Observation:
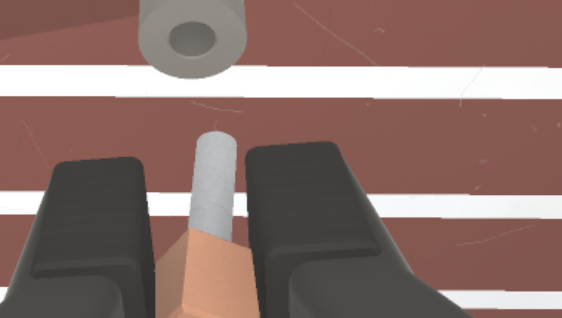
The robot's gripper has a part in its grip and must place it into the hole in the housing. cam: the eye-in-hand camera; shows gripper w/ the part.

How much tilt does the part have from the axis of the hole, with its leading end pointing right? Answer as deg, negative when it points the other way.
+5
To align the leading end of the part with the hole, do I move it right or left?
Left
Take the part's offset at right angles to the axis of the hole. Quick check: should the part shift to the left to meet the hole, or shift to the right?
It should shift to the left.
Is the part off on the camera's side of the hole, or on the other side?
the other side
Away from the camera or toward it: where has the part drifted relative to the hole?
Away from it
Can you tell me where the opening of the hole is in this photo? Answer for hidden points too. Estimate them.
(192, 40)
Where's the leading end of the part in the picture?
(217, 140)
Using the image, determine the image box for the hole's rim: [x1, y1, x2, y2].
[168, 22, 215, 57]
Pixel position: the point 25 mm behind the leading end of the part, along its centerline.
(203, 305)
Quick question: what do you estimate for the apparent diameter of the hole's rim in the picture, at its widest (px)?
47 px
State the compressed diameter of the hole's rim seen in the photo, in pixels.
35 px
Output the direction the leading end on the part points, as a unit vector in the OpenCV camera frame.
[0.14, -0.74, 0.66]
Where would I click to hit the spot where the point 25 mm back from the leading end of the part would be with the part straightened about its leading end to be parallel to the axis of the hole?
(224, 306)
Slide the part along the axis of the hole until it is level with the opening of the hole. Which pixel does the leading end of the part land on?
(216, 133)
